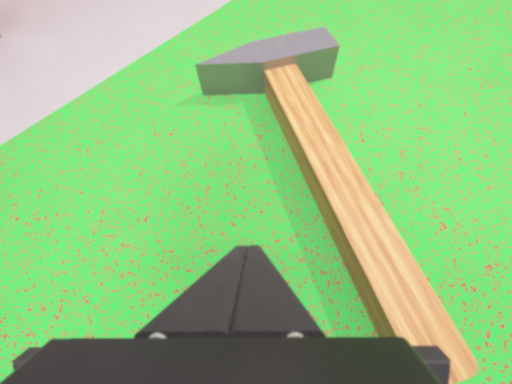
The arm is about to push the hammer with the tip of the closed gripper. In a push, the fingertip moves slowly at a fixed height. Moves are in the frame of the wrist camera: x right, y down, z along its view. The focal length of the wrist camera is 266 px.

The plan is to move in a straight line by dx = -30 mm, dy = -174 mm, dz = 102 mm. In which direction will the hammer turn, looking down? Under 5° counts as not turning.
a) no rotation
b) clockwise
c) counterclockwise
b

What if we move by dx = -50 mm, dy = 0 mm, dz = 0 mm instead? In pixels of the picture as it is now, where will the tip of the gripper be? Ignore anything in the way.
[163, 249]
